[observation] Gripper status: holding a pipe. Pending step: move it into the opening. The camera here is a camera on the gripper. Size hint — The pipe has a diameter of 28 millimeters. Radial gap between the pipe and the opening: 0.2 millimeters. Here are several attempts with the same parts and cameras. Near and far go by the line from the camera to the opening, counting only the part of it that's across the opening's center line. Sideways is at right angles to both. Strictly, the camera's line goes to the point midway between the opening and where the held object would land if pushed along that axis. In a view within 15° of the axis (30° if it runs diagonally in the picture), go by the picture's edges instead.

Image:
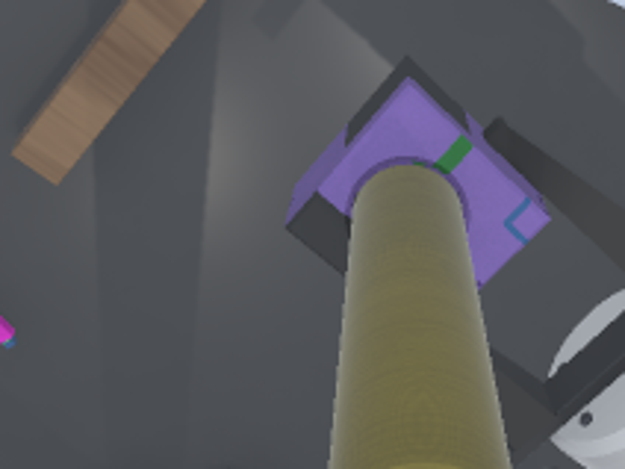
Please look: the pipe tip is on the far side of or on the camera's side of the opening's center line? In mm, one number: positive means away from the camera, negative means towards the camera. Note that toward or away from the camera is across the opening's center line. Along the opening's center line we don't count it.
0.0
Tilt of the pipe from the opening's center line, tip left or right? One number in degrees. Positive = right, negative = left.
0
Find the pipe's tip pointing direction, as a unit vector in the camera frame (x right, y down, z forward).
[-0.05, -0.55, 0.83]

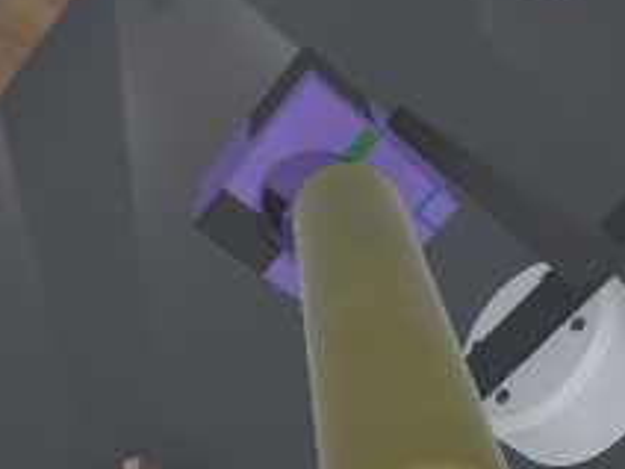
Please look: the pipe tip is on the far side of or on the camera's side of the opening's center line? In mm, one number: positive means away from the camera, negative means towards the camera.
+0.6
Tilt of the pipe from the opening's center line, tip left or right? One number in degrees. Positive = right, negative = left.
-1
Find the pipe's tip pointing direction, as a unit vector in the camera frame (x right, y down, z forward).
[-0.17, -0.55, 0.82]

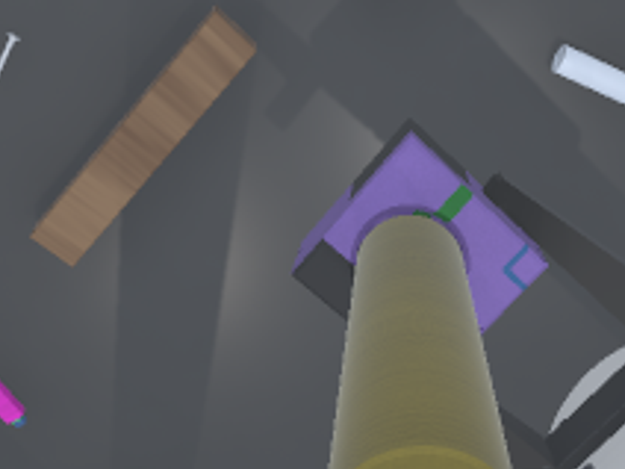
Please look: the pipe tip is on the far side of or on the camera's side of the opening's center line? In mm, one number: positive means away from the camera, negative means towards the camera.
+0.1
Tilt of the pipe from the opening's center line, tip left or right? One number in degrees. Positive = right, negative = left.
0
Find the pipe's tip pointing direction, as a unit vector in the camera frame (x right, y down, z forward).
[-0.05, -0.45, 0.89]

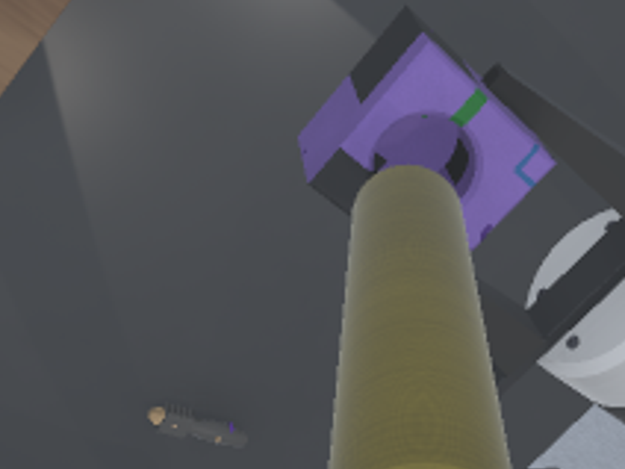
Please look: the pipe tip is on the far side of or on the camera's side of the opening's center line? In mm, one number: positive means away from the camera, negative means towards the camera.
+1.0
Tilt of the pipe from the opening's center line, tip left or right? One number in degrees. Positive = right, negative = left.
+6
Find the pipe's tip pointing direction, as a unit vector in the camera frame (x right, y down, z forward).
[-0.05, -0.55, 0.83]

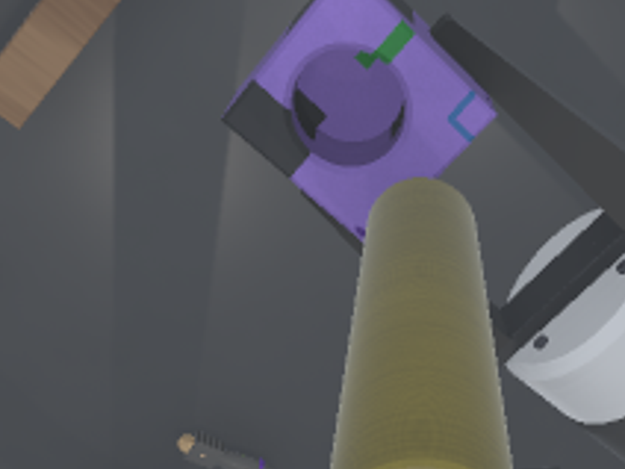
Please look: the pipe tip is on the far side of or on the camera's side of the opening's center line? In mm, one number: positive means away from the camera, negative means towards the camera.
+27.2
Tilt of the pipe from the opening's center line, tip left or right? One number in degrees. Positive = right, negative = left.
+2
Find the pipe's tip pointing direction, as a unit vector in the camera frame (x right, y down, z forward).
[-0.02, -0.53, 0.85]

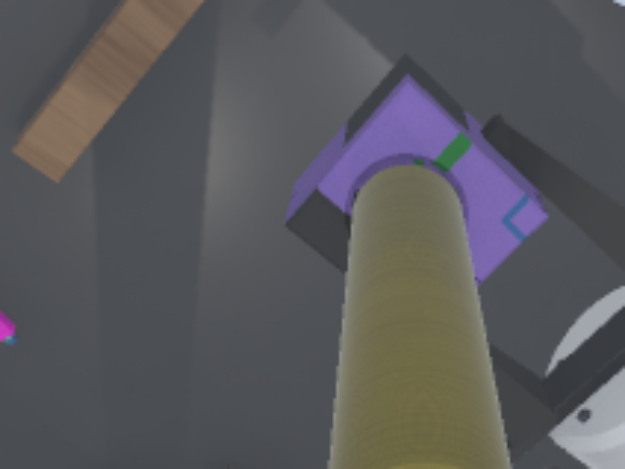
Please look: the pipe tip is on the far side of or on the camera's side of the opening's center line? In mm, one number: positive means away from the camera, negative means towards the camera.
0.0
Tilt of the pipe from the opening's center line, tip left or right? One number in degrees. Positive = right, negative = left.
0
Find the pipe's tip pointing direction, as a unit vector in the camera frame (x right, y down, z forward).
[-0.05, -0.55, 0.83]

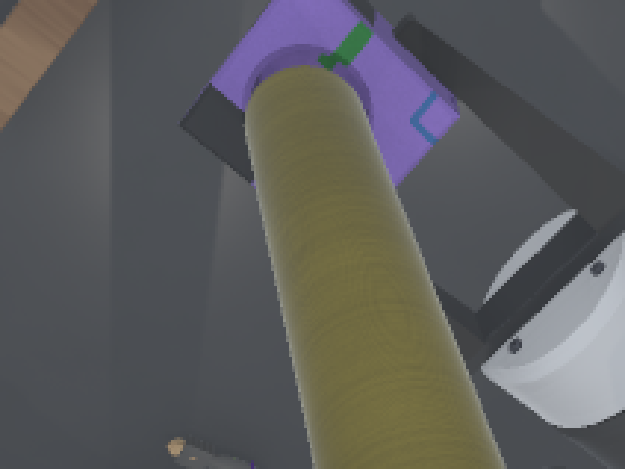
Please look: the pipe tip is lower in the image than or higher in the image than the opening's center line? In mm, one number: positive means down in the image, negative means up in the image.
0.0
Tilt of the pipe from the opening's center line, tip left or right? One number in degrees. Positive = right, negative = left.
-11
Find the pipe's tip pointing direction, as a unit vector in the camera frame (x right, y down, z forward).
[-0.24, -0.70, 0.67]

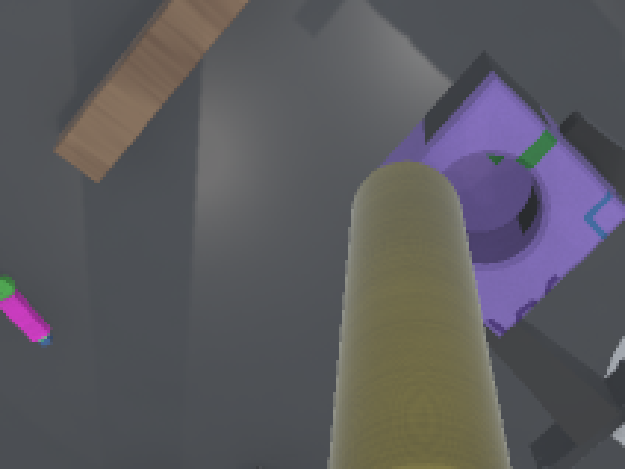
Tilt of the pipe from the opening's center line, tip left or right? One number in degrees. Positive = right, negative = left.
0
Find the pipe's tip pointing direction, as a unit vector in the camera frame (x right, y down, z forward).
[-0.05, -0.56, 0.83]
